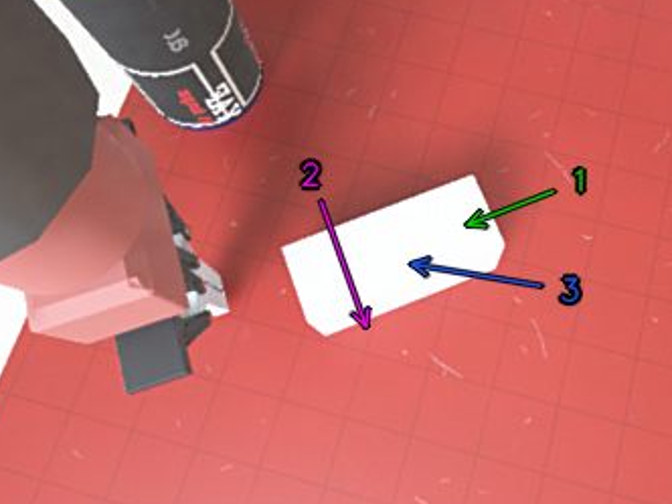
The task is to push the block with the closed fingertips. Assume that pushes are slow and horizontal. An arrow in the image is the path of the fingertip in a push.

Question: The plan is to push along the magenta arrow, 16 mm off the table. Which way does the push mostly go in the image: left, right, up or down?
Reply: down

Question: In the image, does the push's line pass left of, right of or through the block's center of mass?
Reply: Left of it

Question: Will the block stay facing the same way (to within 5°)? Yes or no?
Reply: No
